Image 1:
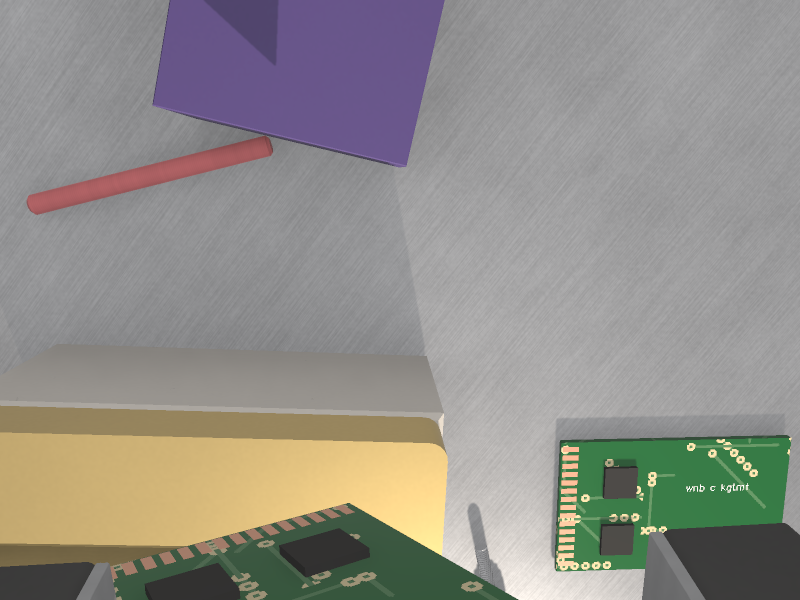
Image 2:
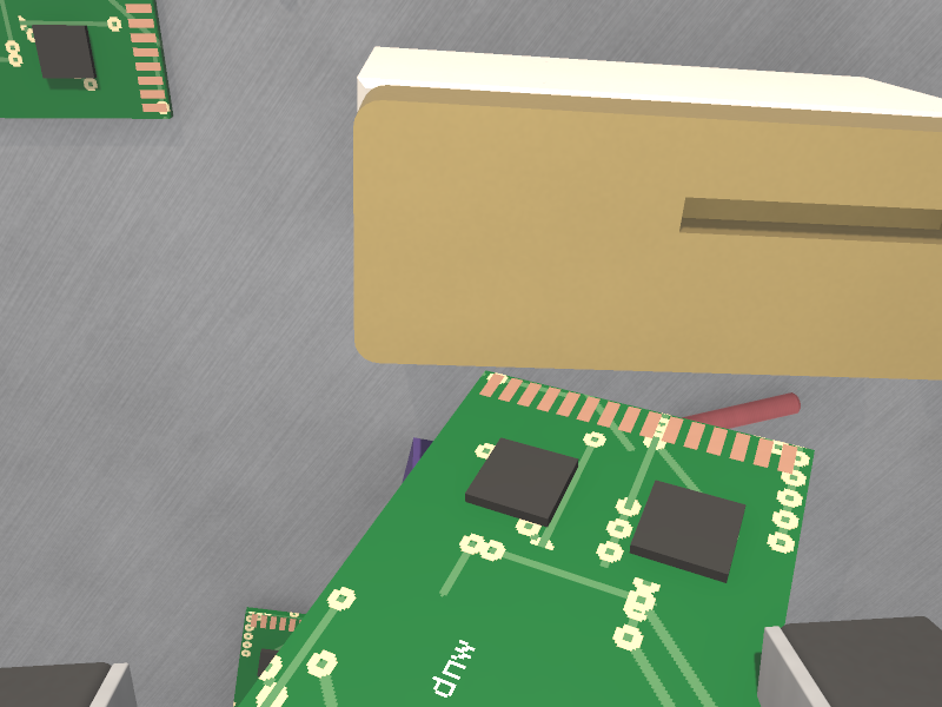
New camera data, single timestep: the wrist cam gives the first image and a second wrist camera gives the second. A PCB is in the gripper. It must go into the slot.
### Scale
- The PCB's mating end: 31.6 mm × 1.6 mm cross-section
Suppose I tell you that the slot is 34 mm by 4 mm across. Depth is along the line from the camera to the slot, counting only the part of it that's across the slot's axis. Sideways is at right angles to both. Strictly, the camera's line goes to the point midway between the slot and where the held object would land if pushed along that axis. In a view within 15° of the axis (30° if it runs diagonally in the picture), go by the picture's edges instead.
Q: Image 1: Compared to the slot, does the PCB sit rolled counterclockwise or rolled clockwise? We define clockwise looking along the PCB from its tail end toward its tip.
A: Counterclockwise
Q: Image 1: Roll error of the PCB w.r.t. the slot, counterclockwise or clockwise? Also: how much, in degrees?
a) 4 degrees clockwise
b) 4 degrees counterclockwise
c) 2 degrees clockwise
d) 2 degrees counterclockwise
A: b
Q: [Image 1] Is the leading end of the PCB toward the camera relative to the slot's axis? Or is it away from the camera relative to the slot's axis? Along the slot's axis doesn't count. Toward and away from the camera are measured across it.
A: Toward
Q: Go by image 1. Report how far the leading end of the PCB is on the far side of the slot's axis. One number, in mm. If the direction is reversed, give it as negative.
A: -23.9
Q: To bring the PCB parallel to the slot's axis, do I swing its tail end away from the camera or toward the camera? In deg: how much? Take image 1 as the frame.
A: Away, 24 degrees
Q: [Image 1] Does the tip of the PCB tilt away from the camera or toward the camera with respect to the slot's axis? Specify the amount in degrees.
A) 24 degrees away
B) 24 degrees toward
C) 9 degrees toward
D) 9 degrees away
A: A
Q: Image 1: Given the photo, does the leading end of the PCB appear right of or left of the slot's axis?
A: Right
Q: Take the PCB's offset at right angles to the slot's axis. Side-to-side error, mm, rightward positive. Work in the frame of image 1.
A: 15.0 mm
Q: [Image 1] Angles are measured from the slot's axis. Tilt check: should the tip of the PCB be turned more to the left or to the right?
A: right
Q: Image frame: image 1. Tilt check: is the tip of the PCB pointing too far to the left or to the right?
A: left
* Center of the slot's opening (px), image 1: [91, 556]
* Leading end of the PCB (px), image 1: [231, 540]
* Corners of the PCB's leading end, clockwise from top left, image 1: [86, 572], [348, 502], [349, 514], [88, 586]
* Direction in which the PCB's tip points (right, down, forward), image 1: [-0.51, 0.01, 0.86]
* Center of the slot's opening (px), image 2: [831, 222]
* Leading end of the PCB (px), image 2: [637, 412]
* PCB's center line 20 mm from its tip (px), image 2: [566, 567]
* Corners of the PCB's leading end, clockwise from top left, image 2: [486, 369], [815, 448], [811, 461], [486, 381]
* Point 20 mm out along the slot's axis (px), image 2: [934, 289]
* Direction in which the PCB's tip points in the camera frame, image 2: [0.42, -0.54, 0.73]
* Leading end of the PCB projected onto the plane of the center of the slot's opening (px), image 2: [599, 330]
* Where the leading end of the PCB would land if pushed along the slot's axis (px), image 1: [256, 472]
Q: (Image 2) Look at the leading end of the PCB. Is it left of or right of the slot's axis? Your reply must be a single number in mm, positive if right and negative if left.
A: -25.2
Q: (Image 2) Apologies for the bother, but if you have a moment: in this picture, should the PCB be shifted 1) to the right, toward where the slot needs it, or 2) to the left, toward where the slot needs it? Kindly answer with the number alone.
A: 1
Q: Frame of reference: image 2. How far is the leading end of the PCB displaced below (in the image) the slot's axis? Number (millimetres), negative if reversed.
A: +12.5
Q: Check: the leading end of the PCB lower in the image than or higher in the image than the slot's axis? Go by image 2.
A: Lower
